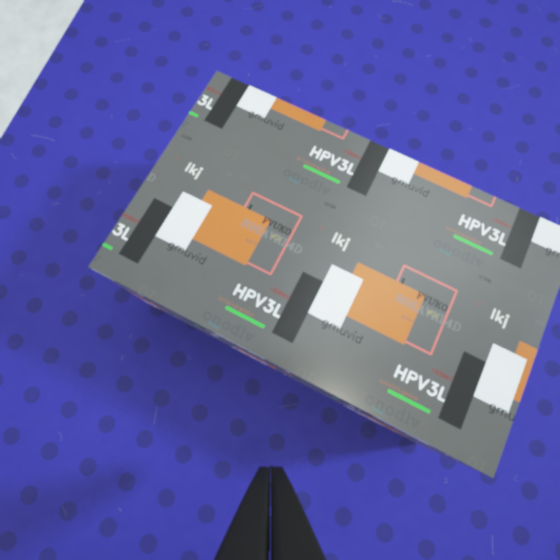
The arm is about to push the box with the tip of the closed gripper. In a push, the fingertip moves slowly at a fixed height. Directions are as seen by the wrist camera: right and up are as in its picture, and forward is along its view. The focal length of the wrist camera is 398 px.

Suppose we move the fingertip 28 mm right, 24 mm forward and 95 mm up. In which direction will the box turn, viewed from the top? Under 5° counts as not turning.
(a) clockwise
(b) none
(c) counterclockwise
b

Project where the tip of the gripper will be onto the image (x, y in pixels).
(337, 231)

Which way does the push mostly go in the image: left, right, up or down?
up

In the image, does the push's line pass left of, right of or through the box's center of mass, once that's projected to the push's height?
Through it

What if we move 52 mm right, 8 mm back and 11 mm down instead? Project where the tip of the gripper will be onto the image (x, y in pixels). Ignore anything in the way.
(416, 516)

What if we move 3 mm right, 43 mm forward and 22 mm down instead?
(278, 476)
